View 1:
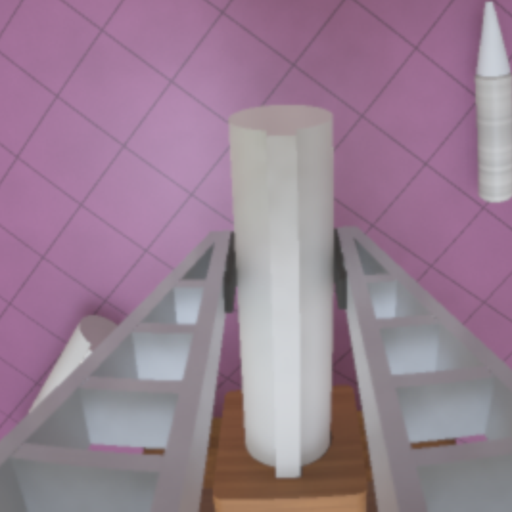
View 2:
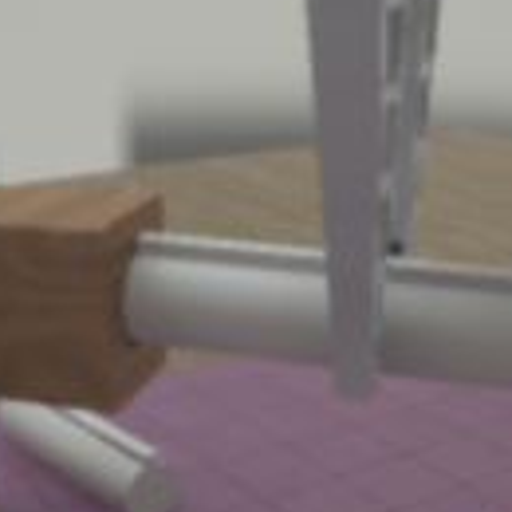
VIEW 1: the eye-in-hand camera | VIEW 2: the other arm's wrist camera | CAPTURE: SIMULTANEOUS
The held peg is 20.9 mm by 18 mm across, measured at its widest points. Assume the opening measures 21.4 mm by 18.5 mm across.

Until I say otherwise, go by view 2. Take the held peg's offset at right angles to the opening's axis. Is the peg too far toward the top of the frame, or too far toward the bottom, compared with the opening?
Too far toward the top
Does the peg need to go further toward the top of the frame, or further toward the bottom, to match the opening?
Further toward the bottom
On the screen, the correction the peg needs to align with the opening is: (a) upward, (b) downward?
(b) downward
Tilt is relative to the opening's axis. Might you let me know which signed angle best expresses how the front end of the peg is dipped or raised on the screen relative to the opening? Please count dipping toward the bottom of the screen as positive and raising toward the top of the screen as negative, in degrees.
-2°
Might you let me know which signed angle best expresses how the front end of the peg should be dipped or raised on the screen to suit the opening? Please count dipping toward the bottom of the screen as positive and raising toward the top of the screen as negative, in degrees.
+2°
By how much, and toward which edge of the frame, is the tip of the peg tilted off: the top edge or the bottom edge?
2° toward the top edge
